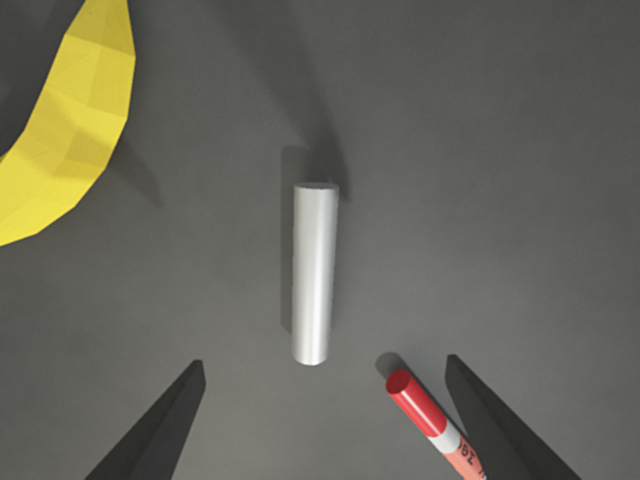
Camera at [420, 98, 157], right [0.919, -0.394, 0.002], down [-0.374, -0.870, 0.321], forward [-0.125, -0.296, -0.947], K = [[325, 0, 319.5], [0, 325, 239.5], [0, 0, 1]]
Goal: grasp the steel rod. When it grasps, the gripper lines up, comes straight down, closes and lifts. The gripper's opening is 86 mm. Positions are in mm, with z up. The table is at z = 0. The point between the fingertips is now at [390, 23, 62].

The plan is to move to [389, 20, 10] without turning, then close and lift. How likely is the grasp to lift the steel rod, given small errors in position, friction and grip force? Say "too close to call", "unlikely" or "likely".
likely

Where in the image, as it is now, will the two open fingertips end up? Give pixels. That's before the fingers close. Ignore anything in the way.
[240, 306] and [408, 302]

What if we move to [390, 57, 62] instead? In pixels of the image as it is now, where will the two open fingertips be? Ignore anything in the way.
[152, 294] and [416, 288]

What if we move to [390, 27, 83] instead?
[174, 412] and [468, 407]

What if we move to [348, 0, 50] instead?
[154, 424] and [354, 420]

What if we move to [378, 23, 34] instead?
[201, 336] and [395, 331]

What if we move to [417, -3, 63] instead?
[303, 403] and [537, 398]

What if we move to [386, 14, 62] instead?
[206, 394] and [440, 390]

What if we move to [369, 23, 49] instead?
[169, 365] and [382, 361]

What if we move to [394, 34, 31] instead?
[223, 299] and [420, 295]
